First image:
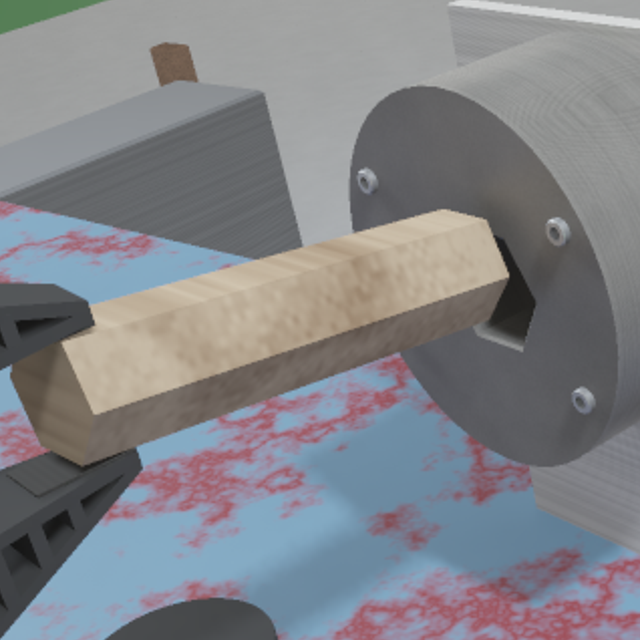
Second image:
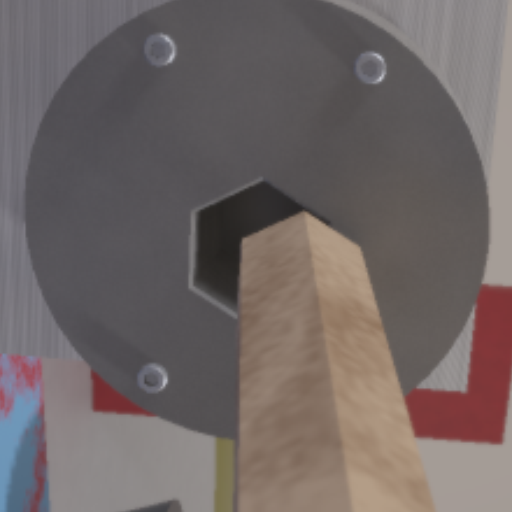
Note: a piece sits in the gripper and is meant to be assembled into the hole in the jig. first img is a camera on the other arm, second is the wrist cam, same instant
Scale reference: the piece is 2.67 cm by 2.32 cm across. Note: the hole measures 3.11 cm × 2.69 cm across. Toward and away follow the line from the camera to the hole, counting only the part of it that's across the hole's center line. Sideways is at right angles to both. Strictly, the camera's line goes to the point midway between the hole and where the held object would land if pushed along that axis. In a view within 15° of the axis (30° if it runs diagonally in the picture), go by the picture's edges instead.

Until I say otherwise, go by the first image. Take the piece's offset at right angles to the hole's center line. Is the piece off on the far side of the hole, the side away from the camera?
No
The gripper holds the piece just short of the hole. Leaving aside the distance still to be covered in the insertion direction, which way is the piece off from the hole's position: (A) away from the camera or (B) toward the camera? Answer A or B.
B
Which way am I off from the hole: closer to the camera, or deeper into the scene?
Closer to the camera.
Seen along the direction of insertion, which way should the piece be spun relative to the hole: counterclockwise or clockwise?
It should be spun counterclockwise.
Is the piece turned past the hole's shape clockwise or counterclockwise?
clockwise
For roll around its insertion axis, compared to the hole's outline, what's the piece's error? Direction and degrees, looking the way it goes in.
Clockwise 1.9°
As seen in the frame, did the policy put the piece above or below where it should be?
Above
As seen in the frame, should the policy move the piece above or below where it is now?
Below
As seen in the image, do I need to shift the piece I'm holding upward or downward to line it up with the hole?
downward
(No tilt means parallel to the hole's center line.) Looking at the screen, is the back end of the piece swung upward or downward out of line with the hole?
upward
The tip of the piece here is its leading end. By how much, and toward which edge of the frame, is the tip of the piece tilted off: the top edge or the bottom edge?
5.5° toward the bottom edge
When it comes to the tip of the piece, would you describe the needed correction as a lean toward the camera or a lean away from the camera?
Toward
